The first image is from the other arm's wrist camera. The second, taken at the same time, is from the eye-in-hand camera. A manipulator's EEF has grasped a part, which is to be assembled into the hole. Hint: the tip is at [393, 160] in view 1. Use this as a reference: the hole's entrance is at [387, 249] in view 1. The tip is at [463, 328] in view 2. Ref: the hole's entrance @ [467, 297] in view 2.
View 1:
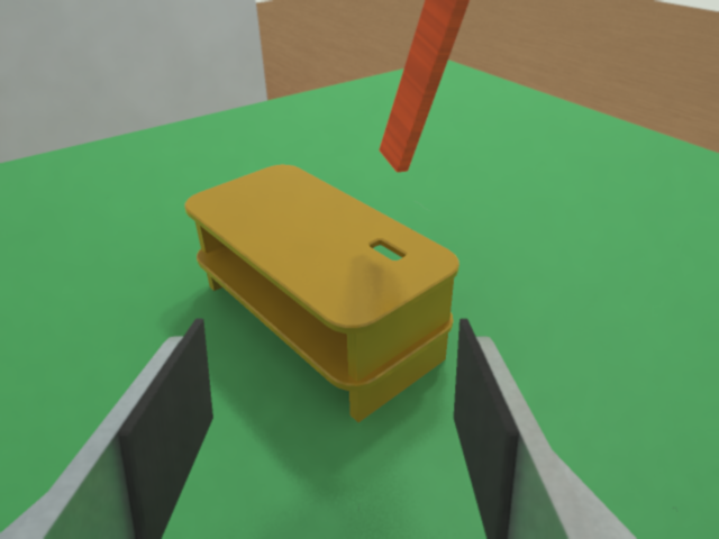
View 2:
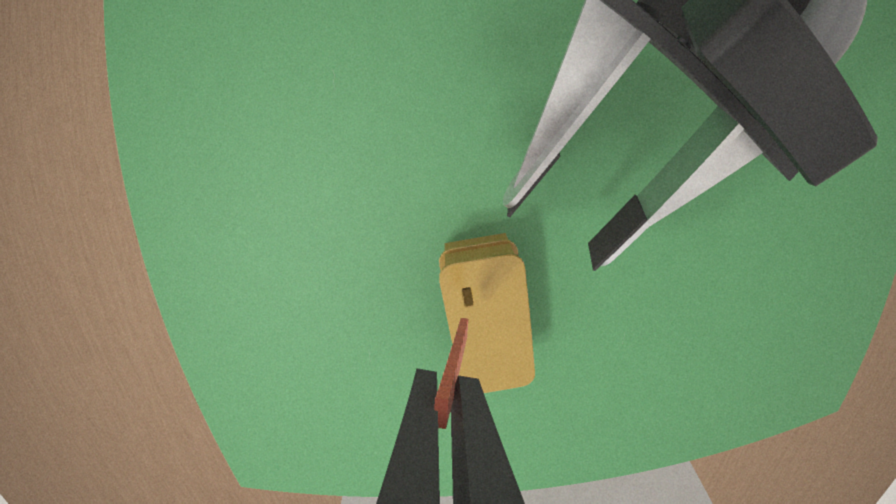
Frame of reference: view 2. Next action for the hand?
Tilt the part's back end 6 deg to the right and 16 deg away from the viewer, pivoting on its tip. Roll it 12 deg anticlockwise, as seen from its back end. Move the part 3.2 mm to the right and 2.1 mm toward the viewer. Then guide it straight in.
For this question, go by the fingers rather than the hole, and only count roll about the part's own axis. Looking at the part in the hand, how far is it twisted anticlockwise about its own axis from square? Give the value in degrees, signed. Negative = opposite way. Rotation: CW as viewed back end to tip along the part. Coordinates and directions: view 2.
10
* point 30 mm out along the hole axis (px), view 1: [388, 131]
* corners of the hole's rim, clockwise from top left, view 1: [367, 244], [380, 237], [407, 253], [394, 260]
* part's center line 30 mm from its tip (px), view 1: [437, 29]
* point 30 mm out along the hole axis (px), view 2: [472, 334]
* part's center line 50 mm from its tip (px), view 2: [450, 378]
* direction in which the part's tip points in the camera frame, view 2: [0.11, -0.13, 0.99]
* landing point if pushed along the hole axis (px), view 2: [461, 302]
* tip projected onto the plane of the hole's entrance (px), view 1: [391, 240]
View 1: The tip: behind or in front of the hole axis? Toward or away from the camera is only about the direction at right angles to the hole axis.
behind
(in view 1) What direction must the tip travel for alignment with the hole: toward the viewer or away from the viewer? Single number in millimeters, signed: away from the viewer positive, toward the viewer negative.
-3.7
